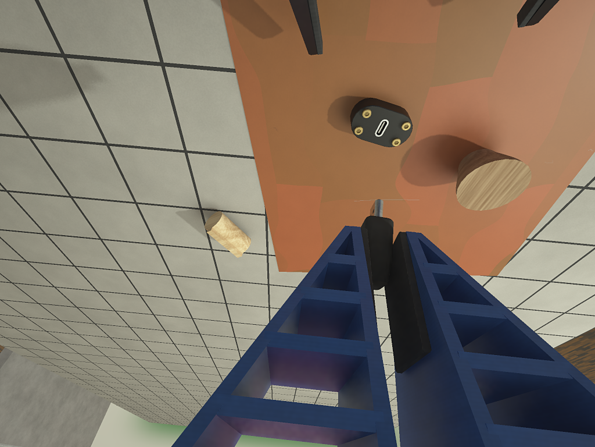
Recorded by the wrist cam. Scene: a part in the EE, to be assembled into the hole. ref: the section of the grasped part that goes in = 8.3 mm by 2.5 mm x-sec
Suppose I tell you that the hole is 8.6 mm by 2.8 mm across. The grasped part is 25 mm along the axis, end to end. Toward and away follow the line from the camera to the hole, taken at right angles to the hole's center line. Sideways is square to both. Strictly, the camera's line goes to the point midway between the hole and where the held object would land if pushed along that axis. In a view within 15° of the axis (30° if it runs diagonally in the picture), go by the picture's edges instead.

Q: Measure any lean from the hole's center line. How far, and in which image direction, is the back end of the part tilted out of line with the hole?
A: 13° to the left
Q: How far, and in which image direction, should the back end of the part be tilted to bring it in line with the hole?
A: 13° to the right
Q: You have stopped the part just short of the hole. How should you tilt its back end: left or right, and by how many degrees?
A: Right, 13°
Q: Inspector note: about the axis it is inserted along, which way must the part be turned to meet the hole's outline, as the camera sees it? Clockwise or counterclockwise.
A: clockwise
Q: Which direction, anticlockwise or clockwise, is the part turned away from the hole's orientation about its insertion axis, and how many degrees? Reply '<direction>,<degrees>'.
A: anticlockwise,13
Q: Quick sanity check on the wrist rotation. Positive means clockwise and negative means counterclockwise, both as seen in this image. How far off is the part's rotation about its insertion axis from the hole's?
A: -13°
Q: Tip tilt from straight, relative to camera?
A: 16° toward the camera.
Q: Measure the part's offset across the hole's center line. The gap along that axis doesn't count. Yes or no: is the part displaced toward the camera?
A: Yes
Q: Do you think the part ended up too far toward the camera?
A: Yes
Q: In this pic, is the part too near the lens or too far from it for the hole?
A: Too near
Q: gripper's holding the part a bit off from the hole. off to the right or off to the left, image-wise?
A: to the left
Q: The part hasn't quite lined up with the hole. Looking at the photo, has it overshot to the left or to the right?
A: It has overshot to the left.
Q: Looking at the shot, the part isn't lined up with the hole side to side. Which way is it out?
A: Left
